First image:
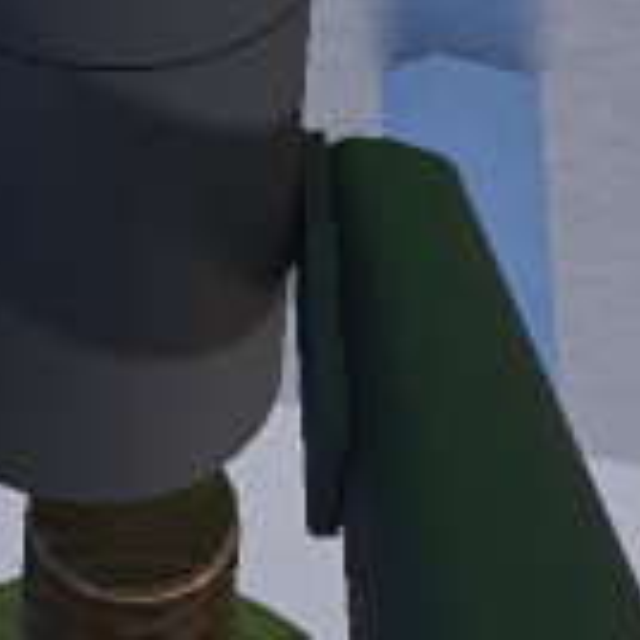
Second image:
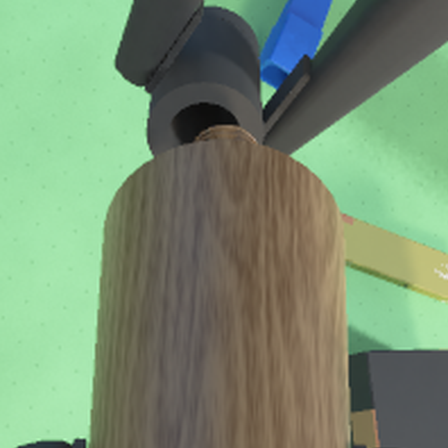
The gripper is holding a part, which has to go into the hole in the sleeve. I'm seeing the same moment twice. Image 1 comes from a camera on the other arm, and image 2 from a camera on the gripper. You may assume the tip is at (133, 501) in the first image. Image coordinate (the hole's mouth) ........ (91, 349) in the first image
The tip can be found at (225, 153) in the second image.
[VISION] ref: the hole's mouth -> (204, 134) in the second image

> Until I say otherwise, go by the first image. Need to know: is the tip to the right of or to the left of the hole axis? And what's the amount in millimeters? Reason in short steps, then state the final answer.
Tip at (133, 501), hole at (91, 349)
Gap along the axis ≈ 6.5 mm
Pushed straight in, it lands at (138, 389)
Its miss has a component of 49.1 px right
Scale that way ≈ 22.63 px/mm
Offset = 49.1 / 22.63 = 2.2 mm
So: right, 2.2 mm
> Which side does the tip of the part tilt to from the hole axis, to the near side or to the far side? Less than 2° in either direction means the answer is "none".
none
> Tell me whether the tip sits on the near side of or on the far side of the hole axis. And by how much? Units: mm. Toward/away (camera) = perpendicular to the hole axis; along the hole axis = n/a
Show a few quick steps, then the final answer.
The first image: tip at (133, 501), hole at (91, 349)
The second image: tip at (225, 153), hole at (204, 134)
Let g be the gap along the axis, d the offset away from the first image's camera, and s the offset to the right in the first image
s ≈ 2.2 mm
In the first image it looks 6.3 mm out along the axis: 0.72 g - 0.69 d + 0.01 s = 6.3
In the second image it looks 2.5 mm out along the axis: 0.51 g + 0.76 d + 0.39 s = 2.5
Solving: g = 6.6 mm, d = -2.2 mm
So: near side, 2.2 mm
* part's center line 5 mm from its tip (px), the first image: (128, 583)
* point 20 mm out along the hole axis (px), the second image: (201, 214)
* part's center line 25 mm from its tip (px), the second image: (223, 265)
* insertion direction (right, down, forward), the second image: [0.02, -0.50, 0.86]
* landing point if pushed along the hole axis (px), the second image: (225, 129)
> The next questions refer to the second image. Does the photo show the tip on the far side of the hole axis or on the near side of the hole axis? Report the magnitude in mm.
near side, 0.9 mm
